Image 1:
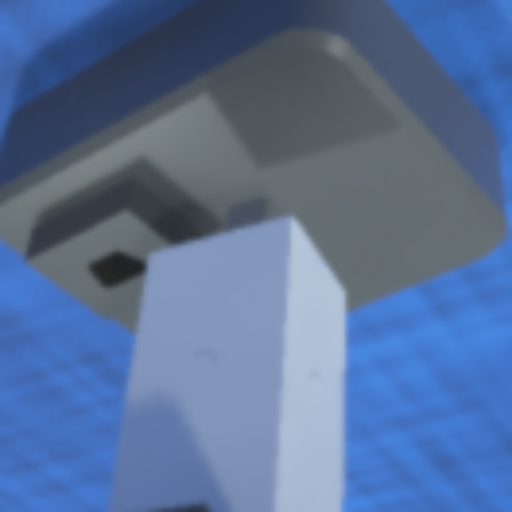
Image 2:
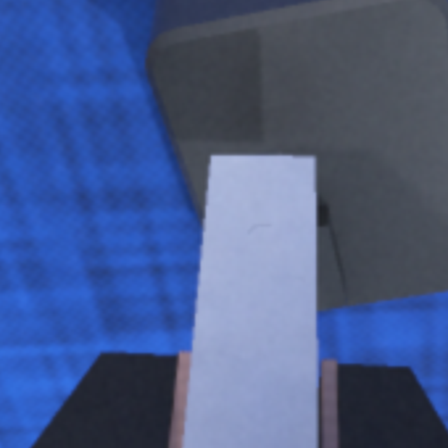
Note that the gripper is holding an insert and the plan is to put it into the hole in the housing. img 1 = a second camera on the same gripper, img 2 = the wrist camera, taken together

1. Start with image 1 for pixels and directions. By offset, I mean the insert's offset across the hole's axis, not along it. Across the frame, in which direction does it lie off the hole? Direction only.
right
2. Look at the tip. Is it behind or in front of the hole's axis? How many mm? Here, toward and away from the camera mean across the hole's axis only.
in front, 13 mm
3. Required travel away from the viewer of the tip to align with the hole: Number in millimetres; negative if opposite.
13
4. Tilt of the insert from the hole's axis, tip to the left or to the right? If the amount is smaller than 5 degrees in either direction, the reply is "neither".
neither
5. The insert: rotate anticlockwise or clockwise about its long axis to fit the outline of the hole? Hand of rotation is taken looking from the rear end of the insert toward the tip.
anticlockwise
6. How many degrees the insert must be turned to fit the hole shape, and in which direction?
12.3° counterclockwise
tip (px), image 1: (254, 211)
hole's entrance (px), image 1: (116, 268)
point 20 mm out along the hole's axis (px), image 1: (85, 435)
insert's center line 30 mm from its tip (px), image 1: (230, 490)
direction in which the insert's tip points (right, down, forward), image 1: [0.02, -0.74, 0.67]
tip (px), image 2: (266, 168)
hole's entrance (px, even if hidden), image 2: (294, 274)
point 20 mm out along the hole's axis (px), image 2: (293, 376)
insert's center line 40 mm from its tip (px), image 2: (257, 401)
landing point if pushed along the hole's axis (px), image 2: (266, 165)
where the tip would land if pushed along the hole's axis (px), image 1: (255, 206)
